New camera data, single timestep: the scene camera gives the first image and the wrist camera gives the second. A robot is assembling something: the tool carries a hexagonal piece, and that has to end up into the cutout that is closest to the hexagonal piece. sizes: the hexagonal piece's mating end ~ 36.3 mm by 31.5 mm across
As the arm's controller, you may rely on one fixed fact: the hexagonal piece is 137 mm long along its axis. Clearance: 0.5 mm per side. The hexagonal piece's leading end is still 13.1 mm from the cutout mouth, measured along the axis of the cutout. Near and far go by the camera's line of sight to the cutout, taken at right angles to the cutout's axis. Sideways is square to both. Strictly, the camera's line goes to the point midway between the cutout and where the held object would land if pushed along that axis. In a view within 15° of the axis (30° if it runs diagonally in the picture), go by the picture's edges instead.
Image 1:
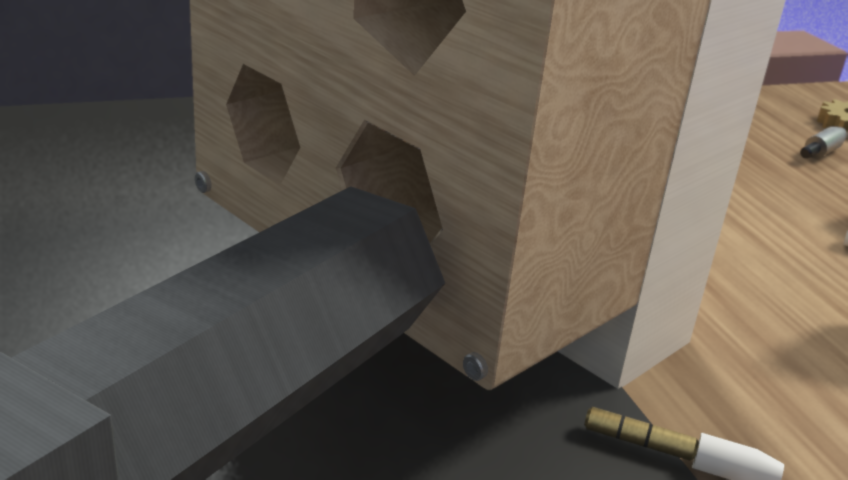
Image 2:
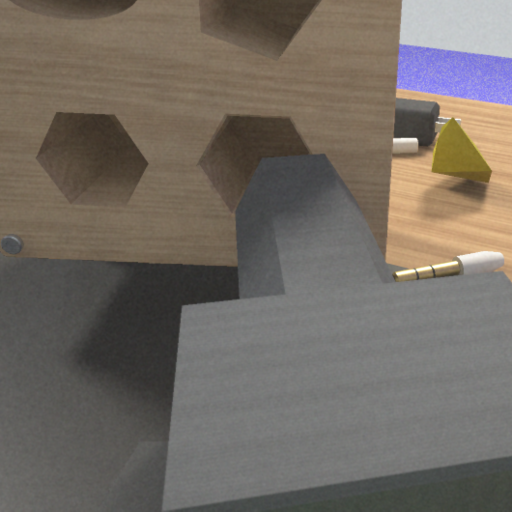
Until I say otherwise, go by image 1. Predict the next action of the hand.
Tilt the hexagonal piece's tail end 6° up in the image and 10° away from the camera, pivoting on its tip. Roll it 3° clockwise, as seen from its tail end. Shift the hexagonal piece 13.1 mm up in the image and 6.2 mm away from the camera. Then slide it straight in.
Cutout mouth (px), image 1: (386, 197)
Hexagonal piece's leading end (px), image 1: (380, 258)
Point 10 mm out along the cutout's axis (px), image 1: (355, 208)
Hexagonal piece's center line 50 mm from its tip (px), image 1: (226, 353)
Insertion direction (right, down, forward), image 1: [0.72, -0.30, 0.63]
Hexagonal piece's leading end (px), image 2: (296, 206)
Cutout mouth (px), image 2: (259, 168)
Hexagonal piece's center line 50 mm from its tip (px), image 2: (318, 287)
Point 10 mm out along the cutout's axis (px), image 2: (254, 180)
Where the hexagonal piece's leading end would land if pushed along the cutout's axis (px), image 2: (300, 189)
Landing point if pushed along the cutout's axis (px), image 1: (420, 241)
